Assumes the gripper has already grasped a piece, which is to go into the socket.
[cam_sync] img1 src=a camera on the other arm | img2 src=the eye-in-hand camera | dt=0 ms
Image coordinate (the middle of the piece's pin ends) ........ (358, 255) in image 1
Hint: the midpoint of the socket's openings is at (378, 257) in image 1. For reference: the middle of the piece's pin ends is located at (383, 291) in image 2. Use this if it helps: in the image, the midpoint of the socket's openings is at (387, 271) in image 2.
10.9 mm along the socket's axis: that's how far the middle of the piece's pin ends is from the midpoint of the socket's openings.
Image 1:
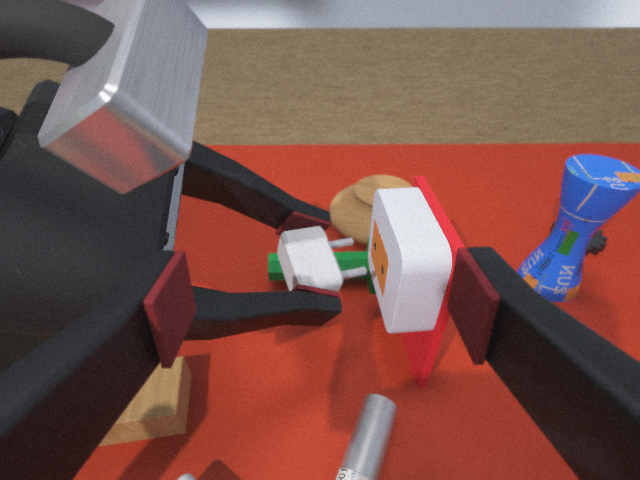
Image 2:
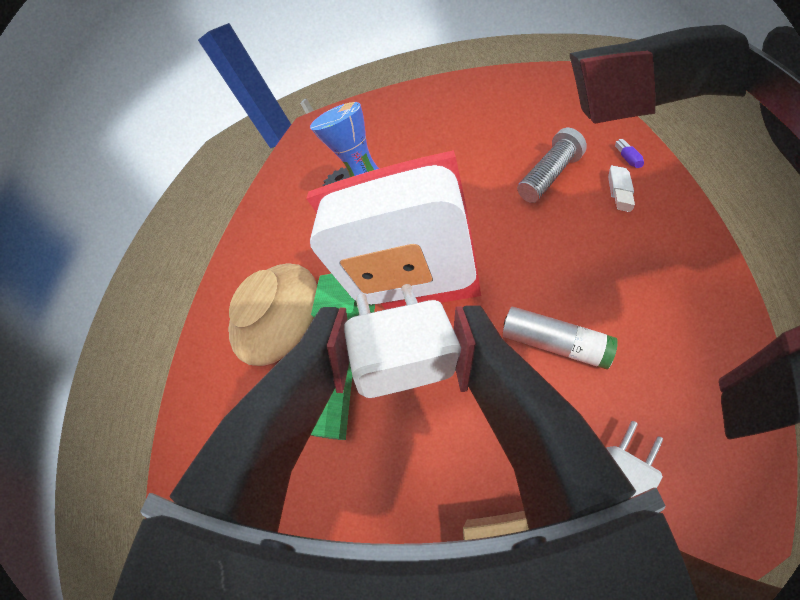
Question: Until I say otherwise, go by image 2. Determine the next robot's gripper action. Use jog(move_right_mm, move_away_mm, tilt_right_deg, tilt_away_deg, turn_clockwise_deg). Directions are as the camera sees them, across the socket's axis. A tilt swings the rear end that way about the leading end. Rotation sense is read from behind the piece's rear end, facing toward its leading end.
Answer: jog(1.6, 0.9, -13, 12, -17)
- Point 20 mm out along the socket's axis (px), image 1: (342, 259)
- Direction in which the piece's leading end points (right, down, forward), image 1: [0.92, -0.16, 0.35]
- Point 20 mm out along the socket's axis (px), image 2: (386, 312)
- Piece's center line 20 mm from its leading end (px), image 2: (395, 329)
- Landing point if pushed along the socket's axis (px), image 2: (384, 270)
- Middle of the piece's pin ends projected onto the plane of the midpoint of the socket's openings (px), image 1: (378, 254)
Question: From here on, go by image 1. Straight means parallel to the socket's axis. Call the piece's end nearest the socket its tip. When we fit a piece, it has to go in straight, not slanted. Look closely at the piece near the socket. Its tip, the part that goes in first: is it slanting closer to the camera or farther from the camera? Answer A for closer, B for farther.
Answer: B
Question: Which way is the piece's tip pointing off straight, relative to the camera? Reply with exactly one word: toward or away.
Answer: away
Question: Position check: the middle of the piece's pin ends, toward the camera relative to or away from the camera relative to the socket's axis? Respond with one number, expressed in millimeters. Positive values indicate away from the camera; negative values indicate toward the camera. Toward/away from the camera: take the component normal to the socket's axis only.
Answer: 0
